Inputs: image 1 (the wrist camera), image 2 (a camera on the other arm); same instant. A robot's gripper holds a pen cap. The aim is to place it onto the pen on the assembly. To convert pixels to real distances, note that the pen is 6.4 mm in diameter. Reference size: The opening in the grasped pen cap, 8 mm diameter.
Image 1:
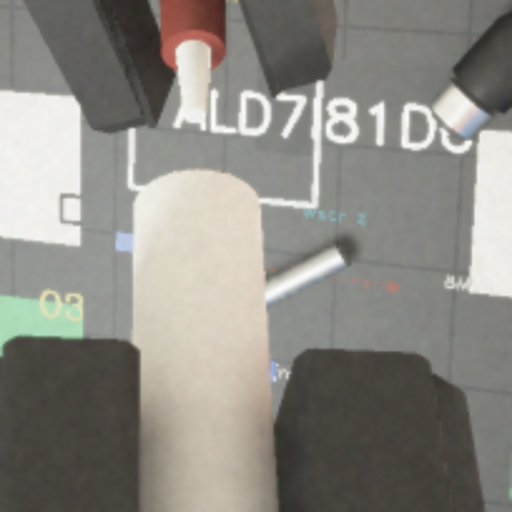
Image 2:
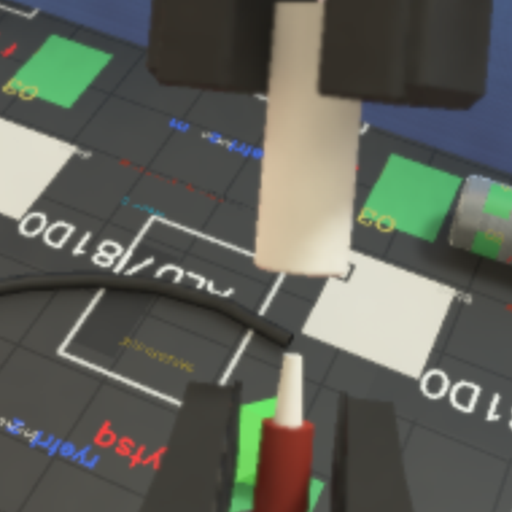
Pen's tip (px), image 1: [195, 115]
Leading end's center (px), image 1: [197, 205]
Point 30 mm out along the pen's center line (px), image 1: [202, 441]
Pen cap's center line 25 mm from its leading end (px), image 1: [203, 501]
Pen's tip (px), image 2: [293, 355]
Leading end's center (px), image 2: [300, 270]
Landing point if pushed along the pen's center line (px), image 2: [293, 355]
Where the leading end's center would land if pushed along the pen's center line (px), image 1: [195, 115]
